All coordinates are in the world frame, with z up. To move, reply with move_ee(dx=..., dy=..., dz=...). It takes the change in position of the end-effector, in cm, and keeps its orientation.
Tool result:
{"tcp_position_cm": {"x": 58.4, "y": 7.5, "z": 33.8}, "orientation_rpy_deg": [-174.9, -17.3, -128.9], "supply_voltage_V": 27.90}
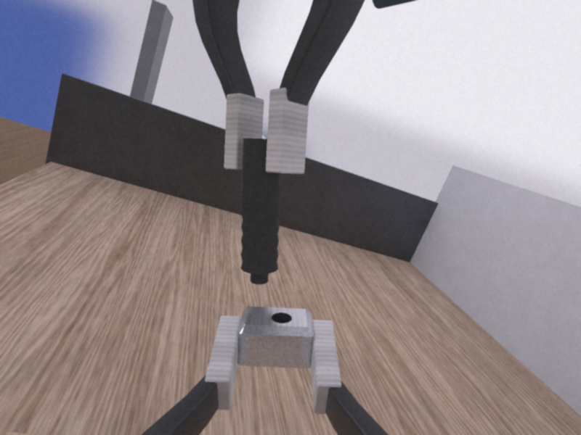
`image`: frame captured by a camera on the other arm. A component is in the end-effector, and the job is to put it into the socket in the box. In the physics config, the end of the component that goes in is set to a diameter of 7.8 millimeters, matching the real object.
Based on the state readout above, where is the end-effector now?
{"x": 58.4, "y": 7.5, "z": 33.8}

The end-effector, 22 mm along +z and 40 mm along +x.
move_ee(dx=4.0, dy=0.0, dz=2.2)
